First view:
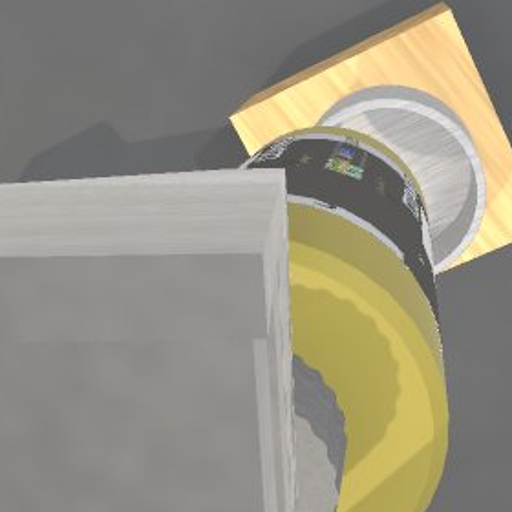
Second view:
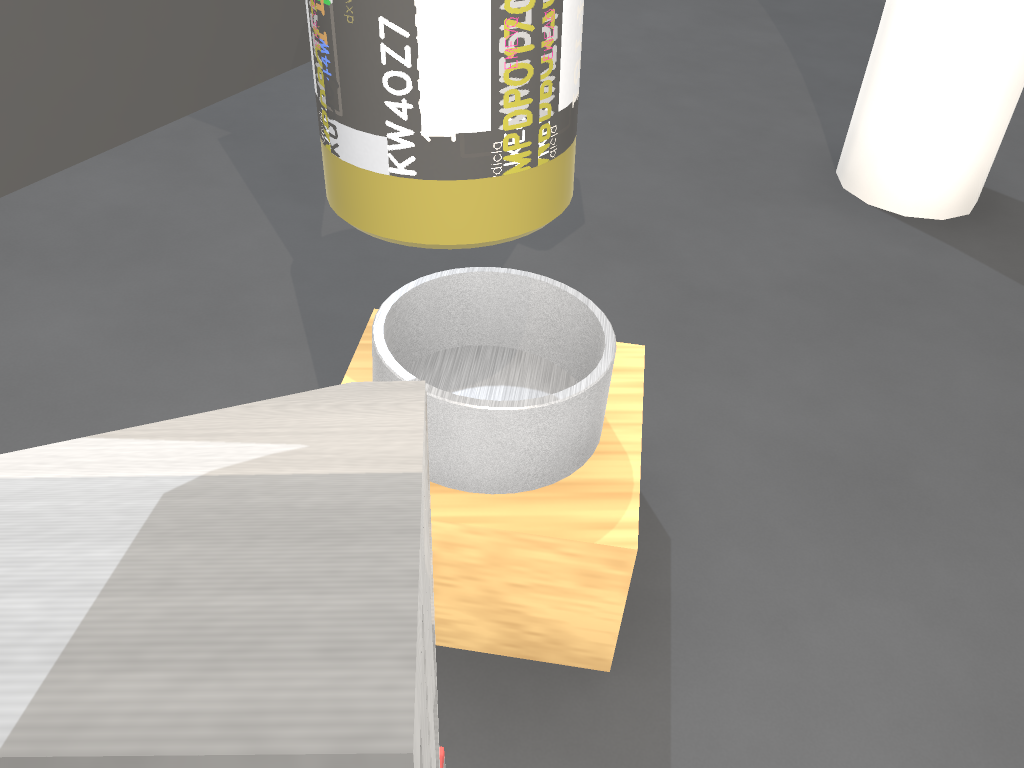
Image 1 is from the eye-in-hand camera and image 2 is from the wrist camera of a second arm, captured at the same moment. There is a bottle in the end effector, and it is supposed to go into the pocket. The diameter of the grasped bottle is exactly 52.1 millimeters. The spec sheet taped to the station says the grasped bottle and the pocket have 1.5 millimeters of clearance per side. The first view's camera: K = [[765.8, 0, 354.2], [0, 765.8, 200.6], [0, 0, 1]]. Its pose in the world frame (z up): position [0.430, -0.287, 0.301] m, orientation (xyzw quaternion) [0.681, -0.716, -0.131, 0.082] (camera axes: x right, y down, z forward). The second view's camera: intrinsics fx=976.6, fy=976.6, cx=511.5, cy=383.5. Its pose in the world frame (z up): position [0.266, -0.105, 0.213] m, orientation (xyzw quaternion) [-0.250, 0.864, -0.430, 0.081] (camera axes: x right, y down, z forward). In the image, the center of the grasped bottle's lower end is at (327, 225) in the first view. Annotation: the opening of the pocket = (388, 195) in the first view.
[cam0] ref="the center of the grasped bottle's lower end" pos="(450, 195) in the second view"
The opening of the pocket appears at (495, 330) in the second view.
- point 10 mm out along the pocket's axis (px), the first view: (387, 205)
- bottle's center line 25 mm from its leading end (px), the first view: (315, 254)
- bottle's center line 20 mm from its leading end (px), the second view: (448, 103)
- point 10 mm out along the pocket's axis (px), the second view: (497, 296)
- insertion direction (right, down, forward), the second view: [-0.08, 0.78, 0.62]
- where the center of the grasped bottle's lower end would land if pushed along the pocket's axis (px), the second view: (444, 351)
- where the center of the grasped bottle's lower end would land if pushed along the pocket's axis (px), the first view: (339, 181)
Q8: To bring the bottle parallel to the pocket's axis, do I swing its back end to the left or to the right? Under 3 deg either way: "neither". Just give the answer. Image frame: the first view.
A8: neither
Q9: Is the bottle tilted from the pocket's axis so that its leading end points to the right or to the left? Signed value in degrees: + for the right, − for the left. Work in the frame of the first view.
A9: +1
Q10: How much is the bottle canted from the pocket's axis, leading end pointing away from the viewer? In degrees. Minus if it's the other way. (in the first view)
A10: +4
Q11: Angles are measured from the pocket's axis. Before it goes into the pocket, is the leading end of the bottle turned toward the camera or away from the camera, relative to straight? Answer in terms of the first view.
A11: away
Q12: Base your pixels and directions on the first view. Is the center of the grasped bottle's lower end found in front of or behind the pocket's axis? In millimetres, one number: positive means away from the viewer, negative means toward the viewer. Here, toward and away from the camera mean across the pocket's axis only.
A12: -2.1
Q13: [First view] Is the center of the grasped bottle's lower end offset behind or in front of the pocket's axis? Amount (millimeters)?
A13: in front, 2.1 mm
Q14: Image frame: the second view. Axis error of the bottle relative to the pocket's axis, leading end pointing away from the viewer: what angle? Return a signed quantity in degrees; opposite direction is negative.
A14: -2
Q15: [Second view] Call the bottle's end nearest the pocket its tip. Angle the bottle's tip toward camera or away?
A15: away
